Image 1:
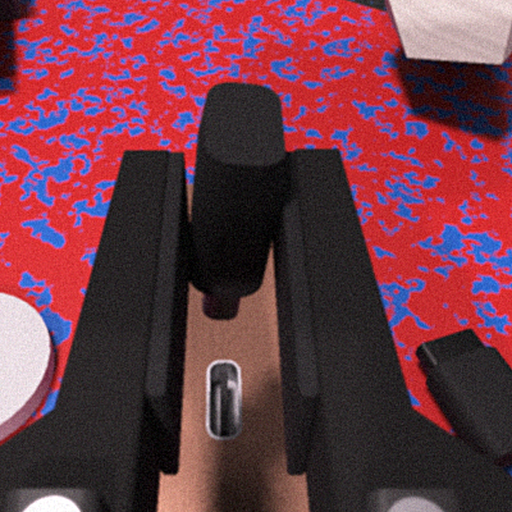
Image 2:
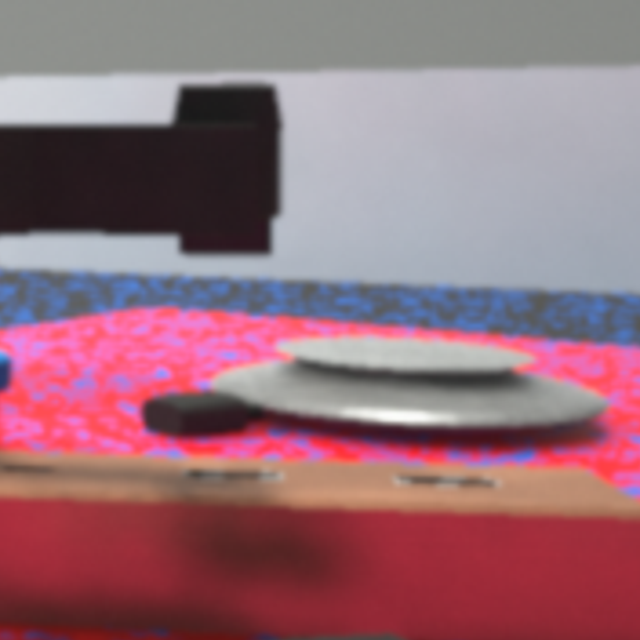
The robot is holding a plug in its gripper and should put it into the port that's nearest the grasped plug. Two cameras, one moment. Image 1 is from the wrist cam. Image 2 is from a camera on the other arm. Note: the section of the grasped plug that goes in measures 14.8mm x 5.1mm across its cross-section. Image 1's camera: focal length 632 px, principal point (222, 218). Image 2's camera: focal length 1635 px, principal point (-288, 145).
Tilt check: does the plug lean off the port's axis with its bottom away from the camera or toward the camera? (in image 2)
Away
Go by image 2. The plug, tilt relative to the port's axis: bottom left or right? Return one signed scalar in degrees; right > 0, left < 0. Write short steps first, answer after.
Bottom at (225, 253)
20 mm back along its center line: (226, 133)
If it were straight, that would be at (225, 132)
The difference has a component of 1.4 px right
At about 6.38 px/mm, that's 1.4 / 6.38 = 0.2 mm
Its top leans asin(0.2 / 20) = 1° that way, so its bottom points left
=> -1
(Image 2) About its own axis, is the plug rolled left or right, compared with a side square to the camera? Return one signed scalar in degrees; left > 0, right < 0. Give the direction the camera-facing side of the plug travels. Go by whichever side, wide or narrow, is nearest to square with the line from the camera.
-7
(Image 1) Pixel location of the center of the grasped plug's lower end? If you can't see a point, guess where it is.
(220, 278)
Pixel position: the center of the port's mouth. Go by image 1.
(224, 398)
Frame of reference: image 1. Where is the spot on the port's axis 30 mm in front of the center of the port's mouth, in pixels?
(221, 299)
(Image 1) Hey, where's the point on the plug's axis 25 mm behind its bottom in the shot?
(241, 141)
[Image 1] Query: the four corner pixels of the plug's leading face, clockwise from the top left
(204, 239), (237, 241), (238, 322), (201, 320)
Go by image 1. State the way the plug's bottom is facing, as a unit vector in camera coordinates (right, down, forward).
[-0.10, 0.69, 0.71]
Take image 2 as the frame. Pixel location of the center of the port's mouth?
(232, 474)
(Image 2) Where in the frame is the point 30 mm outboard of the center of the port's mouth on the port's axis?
(232, 293)
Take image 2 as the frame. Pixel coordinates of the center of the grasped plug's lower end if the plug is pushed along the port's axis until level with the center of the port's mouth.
(224, 474)
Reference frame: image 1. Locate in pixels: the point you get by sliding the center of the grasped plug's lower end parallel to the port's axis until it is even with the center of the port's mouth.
(223, 404)
